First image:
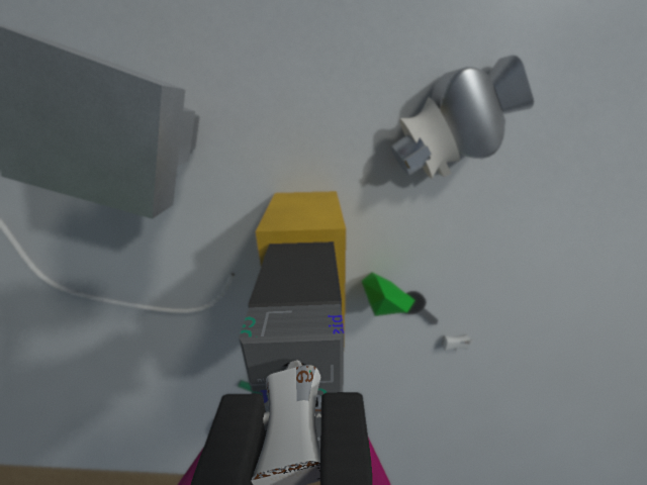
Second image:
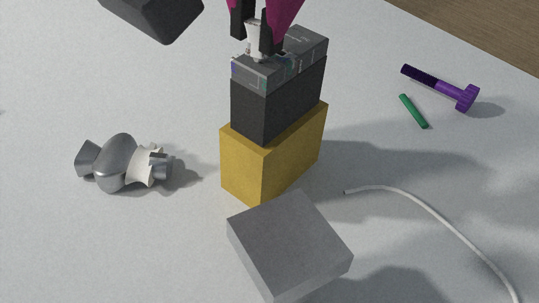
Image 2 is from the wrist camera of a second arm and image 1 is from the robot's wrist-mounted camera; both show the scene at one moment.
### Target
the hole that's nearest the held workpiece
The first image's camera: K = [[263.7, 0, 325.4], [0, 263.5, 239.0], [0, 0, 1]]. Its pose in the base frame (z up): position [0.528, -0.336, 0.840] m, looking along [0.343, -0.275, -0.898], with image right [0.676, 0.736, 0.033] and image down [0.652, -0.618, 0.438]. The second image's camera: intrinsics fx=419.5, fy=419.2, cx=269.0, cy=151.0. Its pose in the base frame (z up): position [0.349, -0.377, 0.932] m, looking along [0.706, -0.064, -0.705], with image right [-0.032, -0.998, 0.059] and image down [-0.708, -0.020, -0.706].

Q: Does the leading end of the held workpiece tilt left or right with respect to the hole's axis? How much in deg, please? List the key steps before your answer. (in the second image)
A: Leading end at [256, 61]
20 mm back along its center line: [256, 31]
If it were straight, that would be at [257, 32]
The difference has a component of 1.6 px left
At about 1.73 px/mm, that's 1.6 / 1.73 = 0.9 mm
Its tail end leans asin(0.9 / 20) = 3° that way, so its leading end points right
=> right, 3 degrees

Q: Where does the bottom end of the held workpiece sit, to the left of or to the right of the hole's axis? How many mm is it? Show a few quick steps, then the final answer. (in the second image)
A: Leading end at [256, 61], hole at [259, 62]
Gap along the axis ≈ 1.1 mm
Pushed straight in, it lands at [256, 63]
Its miss has a component of 2.7 px left
Scale that way ≈ 1.63 px/mm
Offset = 2.7 / 1.63 = 1.7 mm
=> left, 1.7 mm

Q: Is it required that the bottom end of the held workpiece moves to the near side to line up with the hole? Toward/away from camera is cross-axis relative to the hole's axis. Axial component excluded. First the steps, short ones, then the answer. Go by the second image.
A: The second image: leading end at [256, 61], hole at [259, 62]
The first image: leading end at [293, 361], hole at [294, 364]
Let g be the gap along the axis, d the offset away from the second image's camera, and s the offset to the right in the second image
s ≈ -1.7 mm
In the second image it looks -0.1 mm out along the axis: 0.84 g + 0.54 d = -0.1
In the first image it looks -0.2 mm across the axis (right is positive): 0.73 d - 0.69 s = -0.2
Solving: g = 1.1 mm, d = -1.9 mm
=> no

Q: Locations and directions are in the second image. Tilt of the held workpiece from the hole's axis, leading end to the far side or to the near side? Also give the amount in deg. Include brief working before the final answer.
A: If it were straight, the held workpiece would be seen about 57° from end-on
It's seen about 58° from end-on
Its tail end leans 58 - 57 = 1° to the far side, so its leading end points to the near side
=> near side, 1 degree

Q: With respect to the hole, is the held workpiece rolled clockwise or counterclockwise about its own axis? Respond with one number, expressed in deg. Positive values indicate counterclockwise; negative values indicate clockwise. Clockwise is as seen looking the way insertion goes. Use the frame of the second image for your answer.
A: 15
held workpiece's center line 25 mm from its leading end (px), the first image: [289, 470]
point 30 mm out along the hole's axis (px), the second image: [261, 16]
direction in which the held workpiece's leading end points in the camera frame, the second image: [-0.01, 0.72, 0.69]
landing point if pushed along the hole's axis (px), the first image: [294, 358]
